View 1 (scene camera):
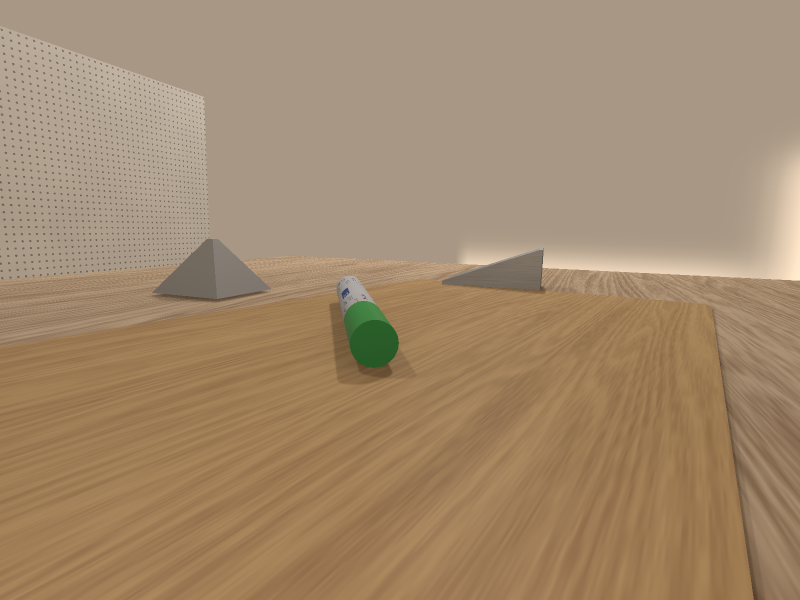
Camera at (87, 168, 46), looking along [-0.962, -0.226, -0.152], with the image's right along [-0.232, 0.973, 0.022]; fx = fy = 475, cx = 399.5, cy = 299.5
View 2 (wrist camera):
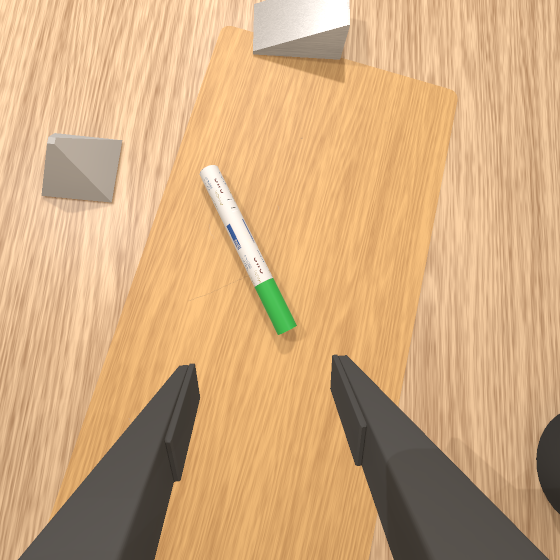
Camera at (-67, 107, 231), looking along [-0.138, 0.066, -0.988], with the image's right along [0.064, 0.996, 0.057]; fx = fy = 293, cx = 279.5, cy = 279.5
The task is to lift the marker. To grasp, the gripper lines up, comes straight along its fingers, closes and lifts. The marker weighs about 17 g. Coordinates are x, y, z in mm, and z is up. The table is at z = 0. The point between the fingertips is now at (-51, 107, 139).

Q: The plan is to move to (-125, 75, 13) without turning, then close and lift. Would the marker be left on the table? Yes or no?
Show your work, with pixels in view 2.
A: Open fingertips: (188, 247) and (241, 245)
Their height above the table: 13 mm
Way in: a finger hits the marker at (246, 254).
Answer: Yes

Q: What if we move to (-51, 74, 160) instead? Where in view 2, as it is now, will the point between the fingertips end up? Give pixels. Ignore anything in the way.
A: (117, 404)

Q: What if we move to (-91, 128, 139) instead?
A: (322, 241)
